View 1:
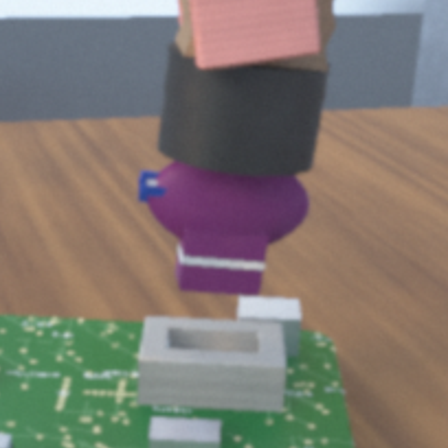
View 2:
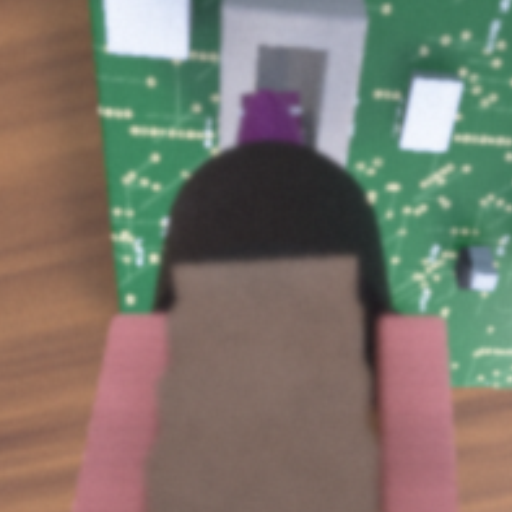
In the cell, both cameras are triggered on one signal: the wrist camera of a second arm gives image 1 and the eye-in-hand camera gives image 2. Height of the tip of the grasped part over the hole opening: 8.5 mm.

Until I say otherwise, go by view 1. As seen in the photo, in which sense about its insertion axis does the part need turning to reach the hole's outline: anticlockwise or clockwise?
clockwise
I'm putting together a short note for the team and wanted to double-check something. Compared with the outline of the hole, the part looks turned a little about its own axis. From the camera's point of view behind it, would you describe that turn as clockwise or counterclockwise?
Counterclockwise
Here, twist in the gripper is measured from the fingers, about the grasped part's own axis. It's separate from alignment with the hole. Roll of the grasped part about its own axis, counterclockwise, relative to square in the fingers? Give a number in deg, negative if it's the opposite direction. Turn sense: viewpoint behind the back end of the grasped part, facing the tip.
1
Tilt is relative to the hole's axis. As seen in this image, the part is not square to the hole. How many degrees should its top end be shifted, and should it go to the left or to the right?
5 degrees, to the left
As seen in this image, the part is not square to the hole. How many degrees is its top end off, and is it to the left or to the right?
5 degrees, to the right
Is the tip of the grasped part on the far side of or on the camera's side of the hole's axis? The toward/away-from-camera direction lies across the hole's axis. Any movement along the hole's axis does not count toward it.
Far side
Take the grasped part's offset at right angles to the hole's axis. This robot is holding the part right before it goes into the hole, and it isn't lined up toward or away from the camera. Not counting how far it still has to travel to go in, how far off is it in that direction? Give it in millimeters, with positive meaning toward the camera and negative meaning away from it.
-2 mm
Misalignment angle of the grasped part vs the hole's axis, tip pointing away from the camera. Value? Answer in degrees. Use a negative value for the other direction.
-1
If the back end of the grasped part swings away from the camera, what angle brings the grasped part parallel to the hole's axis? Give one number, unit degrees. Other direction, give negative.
-1
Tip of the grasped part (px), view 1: [216, 286]
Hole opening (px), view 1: [213, 339]
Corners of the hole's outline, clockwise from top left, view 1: [169, 326], [258, 331], [259, 352], [166, 347]
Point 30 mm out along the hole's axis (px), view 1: [223, 159]
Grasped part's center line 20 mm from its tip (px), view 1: [233, 165]
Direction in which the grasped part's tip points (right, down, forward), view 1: [-0.12, 0.90, 0.41]
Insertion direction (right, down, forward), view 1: [-0.04, 0.90, 0.43]
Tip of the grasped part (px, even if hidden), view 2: [274, 143]
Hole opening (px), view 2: [288, 105]
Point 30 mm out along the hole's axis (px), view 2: [296, 269]
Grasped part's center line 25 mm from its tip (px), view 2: [275, 276]
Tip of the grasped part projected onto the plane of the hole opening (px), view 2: [273, 103]
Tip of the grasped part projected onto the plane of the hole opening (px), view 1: [213, 334]
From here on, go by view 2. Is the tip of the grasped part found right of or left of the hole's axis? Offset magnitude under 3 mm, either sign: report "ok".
ok
